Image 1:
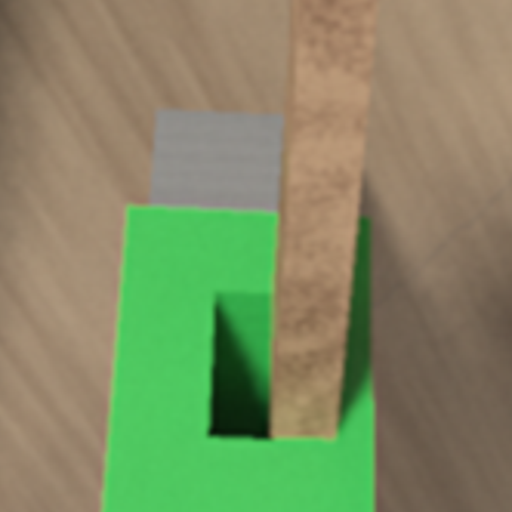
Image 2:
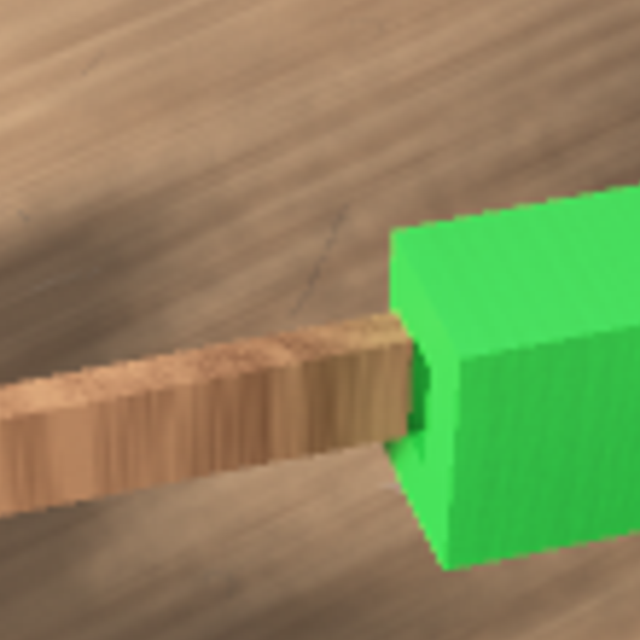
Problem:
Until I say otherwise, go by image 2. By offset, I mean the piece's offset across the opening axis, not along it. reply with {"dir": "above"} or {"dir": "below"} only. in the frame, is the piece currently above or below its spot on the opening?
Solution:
{"dir": "above"}
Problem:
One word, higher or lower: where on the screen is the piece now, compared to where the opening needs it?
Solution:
higher
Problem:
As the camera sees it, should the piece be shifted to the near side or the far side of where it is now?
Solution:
the near side
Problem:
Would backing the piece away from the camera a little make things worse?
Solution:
Yes
